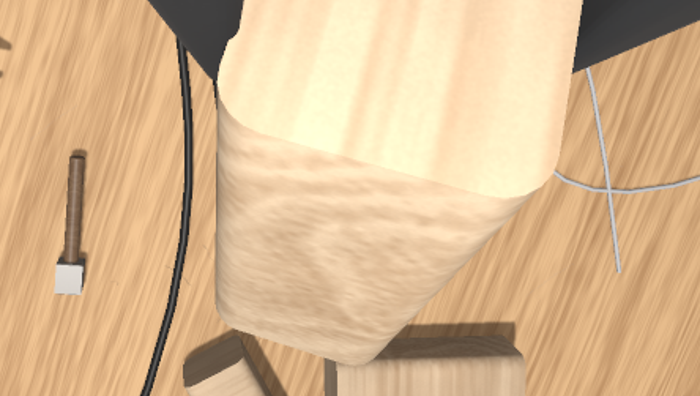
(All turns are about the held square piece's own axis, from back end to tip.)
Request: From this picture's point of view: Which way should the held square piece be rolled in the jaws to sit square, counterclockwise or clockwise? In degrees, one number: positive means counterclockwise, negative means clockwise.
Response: 18.2

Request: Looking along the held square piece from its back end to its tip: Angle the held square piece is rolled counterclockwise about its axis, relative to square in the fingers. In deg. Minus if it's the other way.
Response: -18.2
